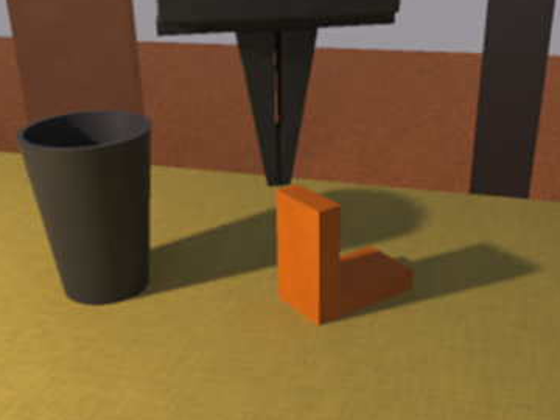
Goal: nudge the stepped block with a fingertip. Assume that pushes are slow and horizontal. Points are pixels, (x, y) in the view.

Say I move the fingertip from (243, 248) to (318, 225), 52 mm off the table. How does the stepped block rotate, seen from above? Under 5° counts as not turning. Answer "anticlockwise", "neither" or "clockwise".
neither

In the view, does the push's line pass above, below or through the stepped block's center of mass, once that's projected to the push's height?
Through it

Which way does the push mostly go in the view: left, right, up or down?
right
